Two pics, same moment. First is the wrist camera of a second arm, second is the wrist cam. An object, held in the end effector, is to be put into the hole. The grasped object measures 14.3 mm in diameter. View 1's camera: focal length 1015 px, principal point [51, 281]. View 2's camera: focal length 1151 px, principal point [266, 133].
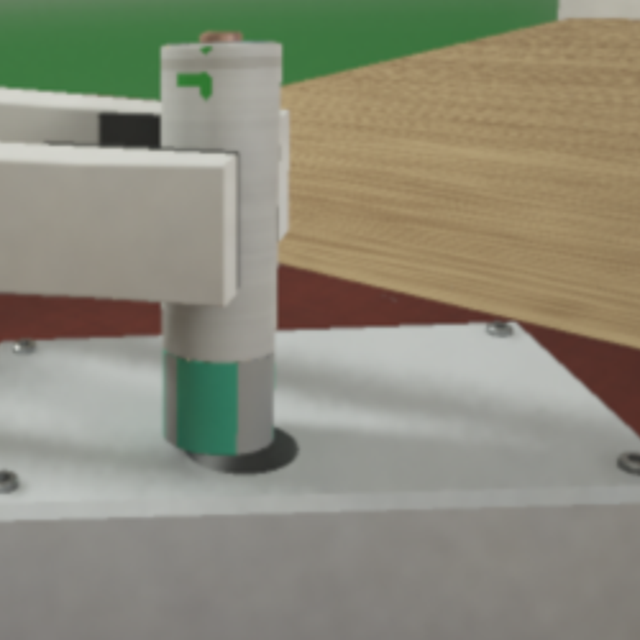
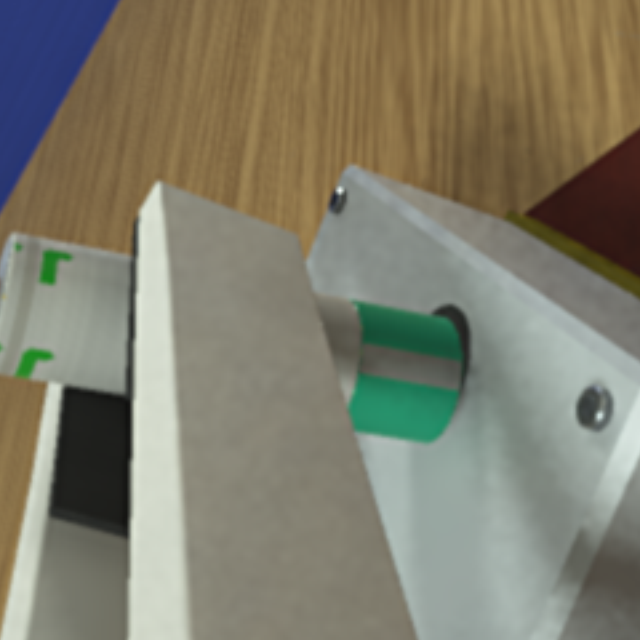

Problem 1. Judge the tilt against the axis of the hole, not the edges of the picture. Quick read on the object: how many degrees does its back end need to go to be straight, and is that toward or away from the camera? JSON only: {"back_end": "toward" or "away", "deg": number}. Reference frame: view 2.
{"back_end": "toward", "deg": 3}
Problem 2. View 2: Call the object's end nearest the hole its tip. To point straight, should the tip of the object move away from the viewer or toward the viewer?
away
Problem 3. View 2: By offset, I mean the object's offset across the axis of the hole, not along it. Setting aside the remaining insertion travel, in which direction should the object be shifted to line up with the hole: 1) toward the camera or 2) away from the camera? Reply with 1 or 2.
2
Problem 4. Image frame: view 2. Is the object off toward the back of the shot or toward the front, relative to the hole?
Toward the front
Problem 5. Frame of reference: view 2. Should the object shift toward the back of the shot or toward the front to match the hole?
Toward the back
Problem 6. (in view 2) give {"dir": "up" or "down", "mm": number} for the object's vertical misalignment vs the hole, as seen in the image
{"dir": "down", "mm": 1.6}
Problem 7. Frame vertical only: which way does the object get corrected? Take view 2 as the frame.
Toward the top
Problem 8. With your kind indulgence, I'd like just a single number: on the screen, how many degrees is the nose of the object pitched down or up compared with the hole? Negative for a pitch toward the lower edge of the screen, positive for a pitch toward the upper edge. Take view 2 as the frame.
+6°
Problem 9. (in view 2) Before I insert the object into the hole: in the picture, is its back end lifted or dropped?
Dropped
